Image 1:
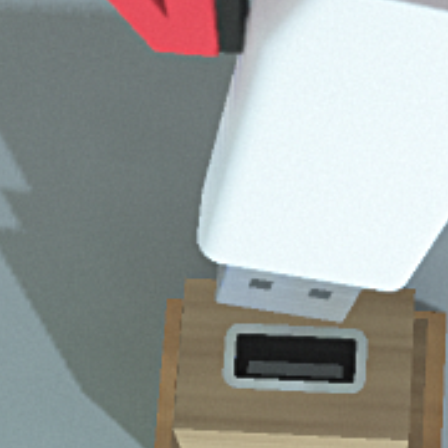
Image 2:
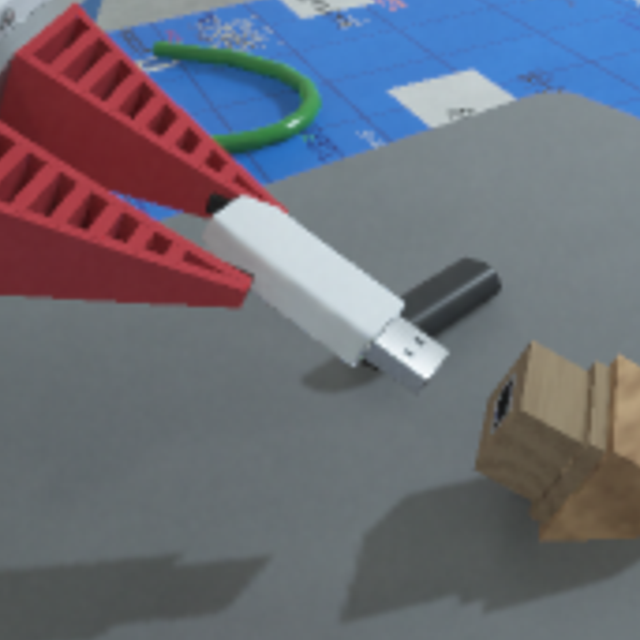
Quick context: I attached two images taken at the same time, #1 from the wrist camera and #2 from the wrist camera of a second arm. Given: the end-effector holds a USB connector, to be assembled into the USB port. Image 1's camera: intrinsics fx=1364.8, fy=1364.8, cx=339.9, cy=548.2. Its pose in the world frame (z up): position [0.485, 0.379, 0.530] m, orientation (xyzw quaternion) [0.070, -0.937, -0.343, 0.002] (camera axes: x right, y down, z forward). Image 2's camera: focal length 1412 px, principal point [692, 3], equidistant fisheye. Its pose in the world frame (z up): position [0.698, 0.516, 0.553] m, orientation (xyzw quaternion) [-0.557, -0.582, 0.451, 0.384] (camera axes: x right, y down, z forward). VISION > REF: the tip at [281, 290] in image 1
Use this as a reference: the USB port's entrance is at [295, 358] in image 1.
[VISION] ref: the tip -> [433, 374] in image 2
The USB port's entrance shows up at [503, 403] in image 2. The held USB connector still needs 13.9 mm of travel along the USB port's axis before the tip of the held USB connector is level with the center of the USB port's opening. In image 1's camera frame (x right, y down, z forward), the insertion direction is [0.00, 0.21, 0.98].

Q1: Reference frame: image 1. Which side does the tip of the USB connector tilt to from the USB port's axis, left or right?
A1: left
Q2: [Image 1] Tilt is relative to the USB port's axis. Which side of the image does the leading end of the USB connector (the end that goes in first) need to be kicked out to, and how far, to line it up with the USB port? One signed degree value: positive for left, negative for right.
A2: -13°
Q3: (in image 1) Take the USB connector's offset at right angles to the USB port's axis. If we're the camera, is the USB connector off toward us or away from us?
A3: away from us
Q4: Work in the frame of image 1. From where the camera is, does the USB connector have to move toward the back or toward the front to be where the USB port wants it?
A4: front
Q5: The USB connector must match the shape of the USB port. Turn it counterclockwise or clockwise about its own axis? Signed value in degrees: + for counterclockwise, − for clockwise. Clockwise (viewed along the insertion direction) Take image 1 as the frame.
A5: 2
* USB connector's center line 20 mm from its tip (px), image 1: [326, 190]
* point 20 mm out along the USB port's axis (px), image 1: [287, 279]
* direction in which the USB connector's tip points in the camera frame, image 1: [-0.22, 0.21, 0.95]
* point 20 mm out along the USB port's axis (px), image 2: [409, 349]
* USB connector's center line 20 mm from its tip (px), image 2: [345, 309]
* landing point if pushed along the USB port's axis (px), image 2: [499, 411]
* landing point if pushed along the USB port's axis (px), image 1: [287, 344]
